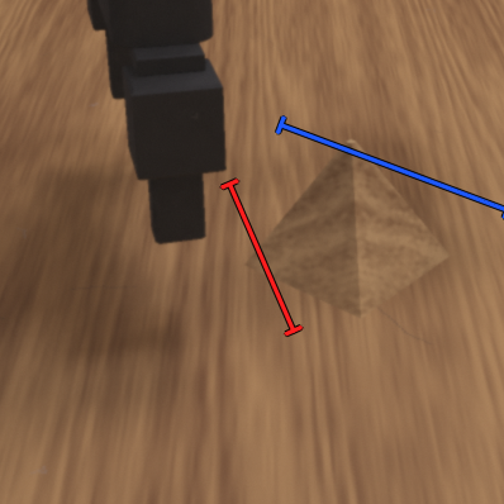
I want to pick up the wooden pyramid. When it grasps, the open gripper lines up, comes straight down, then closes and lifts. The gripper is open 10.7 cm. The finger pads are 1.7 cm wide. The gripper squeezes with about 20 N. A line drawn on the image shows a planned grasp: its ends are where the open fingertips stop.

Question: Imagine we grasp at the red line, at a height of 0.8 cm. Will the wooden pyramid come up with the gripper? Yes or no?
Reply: No
